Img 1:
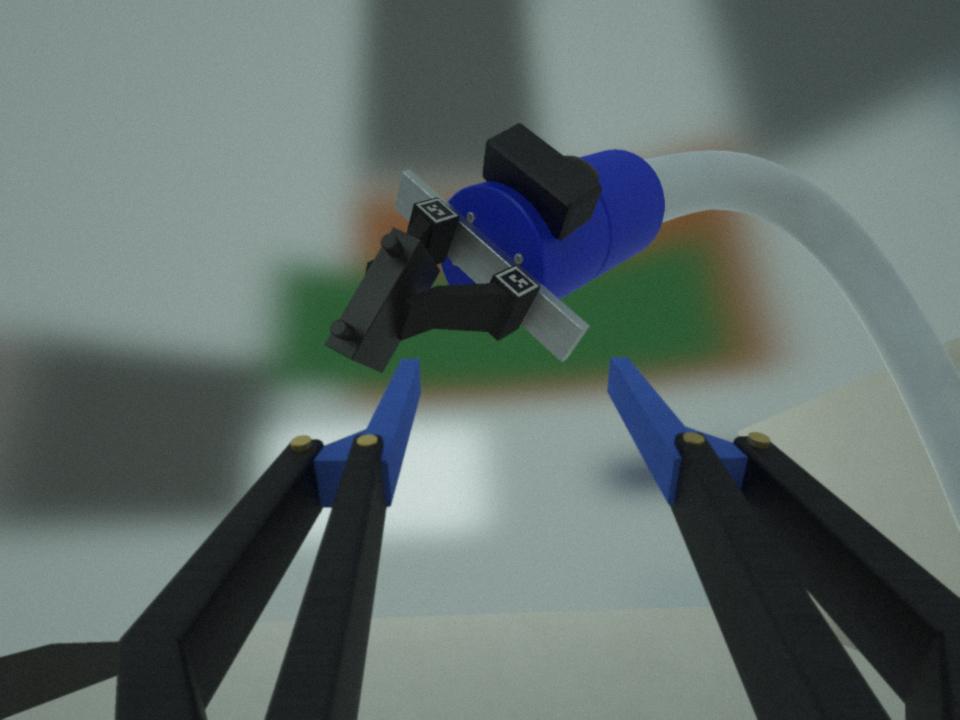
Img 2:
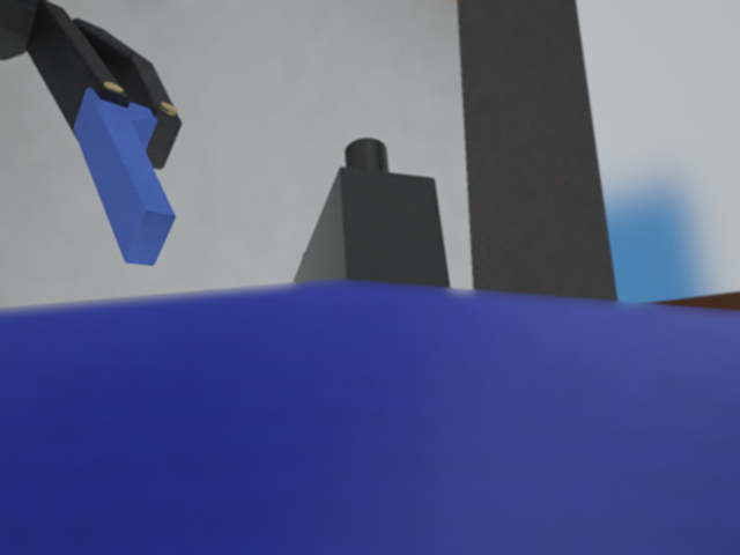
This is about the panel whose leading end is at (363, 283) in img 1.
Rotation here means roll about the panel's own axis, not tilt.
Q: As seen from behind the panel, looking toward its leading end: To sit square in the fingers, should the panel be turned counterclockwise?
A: Yes

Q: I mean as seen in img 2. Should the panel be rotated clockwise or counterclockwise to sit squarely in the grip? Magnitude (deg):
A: 17° counterclockwise

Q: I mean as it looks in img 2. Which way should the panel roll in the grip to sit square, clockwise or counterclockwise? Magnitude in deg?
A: 17° counterclockwise
